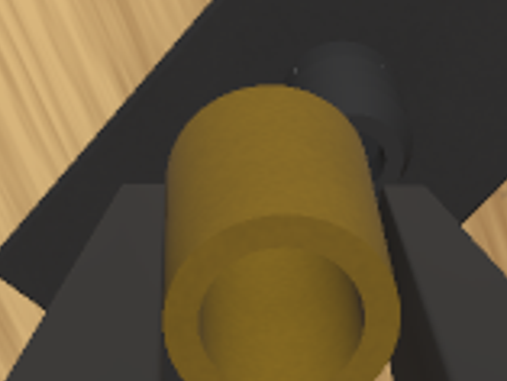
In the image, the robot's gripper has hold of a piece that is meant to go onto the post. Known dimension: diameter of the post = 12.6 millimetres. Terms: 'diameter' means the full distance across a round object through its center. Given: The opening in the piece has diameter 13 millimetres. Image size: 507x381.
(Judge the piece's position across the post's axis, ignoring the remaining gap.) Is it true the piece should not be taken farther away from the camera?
No
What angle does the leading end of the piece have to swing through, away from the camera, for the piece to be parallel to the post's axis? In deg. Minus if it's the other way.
0.0
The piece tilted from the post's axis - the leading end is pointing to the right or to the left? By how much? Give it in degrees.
0.0°
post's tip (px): [352, 162]
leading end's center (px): [267, 180]
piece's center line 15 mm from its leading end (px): [274, 253]
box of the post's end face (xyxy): [302, 114, 403, 208]
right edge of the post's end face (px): [403, 153]
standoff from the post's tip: 9 mm
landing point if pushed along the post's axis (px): [263, 140]
